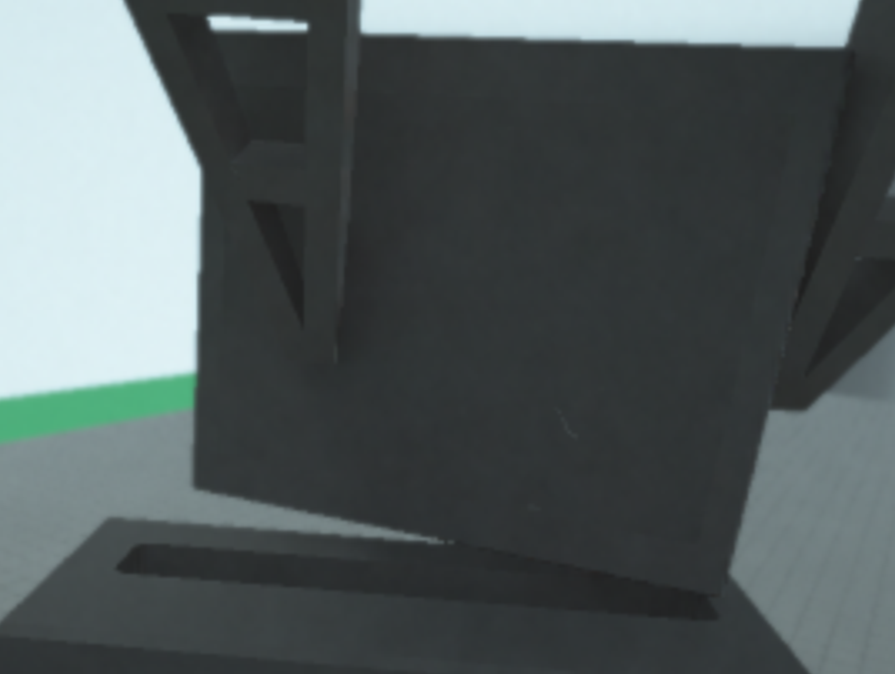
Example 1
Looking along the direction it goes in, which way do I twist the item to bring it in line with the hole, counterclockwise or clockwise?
Twist it 14° counterclockwise.
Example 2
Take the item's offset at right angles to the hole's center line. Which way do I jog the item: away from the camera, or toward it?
toward
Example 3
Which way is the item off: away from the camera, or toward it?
away
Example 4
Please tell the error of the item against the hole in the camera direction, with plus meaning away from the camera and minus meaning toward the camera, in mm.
+8.4 mm
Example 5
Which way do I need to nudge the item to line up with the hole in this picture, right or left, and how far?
Left, 2.5 mm
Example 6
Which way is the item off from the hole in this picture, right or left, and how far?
Right, 2.5 mm
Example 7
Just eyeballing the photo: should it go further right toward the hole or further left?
It should go further left.
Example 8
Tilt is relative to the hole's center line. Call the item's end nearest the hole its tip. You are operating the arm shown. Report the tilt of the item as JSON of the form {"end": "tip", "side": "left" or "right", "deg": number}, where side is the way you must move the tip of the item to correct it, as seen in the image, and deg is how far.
{"end": "tip", "side": "right", "deg": 2}
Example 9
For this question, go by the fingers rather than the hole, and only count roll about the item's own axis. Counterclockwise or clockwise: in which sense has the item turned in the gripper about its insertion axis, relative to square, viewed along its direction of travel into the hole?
Clockwise
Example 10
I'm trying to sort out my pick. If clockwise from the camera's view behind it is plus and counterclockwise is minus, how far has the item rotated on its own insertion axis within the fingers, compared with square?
14°
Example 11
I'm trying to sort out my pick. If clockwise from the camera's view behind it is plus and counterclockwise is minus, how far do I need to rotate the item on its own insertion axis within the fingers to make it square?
-14°
